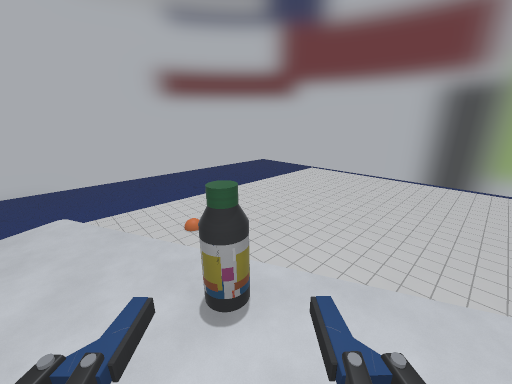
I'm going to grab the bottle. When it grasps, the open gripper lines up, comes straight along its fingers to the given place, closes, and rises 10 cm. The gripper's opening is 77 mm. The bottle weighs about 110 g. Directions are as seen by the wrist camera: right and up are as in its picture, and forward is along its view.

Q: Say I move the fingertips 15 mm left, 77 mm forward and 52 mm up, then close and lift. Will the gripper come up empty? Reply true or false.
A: true

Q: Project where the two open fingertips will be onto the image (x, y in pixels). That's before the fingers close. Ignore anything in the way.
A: (177, 196) and (269, 195)

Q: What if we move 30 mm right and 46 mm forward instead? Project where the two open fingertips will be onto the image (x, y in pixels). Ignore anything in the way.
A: (227, 271) and (337, 271)

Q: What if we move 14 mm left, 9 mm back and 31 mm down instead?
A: (116, 382) and (284, 381)

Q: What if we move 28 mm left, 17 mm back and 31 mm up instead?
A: (69, 251) and (252, 250)

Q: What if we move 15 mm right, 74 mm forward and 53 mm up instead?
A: (213, 195) and (306, 194)

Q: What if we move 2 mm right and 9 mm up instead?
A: (159, 287) and (314, 286)

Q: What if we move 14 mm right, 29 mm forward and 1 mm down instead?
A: (197, 283) and (320, 282)

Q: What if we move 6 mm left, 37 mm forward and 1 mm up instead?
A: (171, 275) and (287, 275)

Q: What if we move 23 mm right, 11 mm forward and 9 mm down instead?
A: (206, 310) and (347, 310)
